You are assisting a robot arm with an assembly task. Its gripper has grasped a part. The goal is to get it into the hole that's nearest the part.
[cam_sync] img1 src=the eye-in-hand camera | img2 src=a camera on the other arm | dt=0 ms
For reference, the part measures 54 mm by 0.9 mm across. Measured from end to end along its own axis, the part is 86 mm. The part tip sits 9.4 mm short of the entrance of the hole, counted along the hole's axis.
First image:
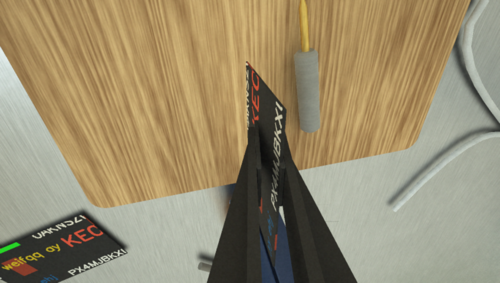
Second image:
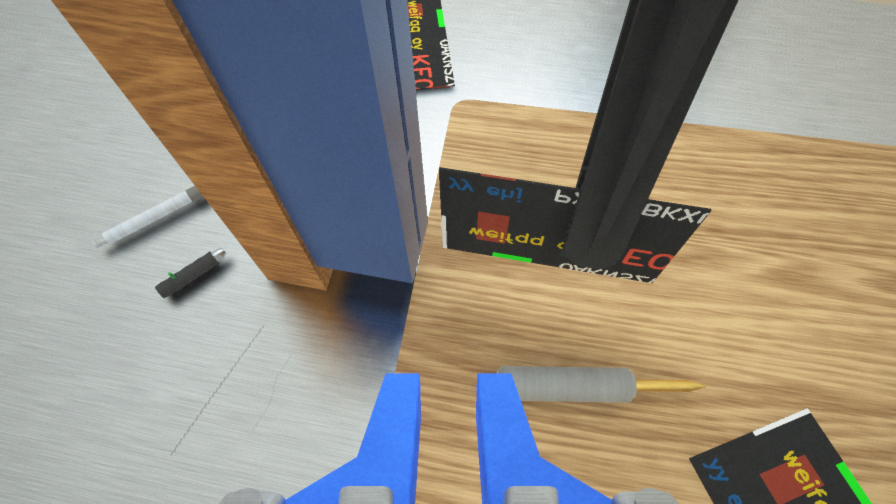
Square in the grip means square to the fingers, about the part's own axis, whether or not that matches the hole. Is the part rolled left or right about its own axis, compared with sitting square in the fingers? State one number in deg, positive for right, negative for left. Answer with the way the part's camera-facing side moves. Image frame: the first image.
12.7
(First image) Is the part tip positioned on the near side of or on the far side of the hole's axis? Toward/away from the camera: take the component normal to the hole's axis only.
Far side
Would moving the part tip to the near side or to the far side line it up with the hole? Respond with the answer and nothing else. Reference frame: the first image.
Near side
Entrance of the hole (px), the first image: [263, 237]
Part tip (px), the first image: [259, 223]
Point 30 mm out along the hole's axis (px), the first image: [264, 201]
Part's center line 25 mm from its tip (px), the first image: [260, 192]
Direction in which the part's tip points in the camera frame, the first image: [0.01, 0.84, 0.55]
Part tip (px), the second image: [441, 212]
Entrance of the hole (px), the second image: [415, 207]
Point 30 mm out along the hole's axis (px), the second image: [495, 220]
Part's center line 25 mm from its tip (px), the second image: [507, 223]
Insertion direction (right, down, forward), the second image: [-0.98, -0.17, 0.11]
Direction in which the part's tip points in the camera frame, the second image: [-0.98, -0.17, 0.11]
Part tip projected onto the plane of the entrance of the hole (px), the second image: [416, 208]
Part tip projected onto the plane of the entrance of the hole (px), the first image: [259, 233]
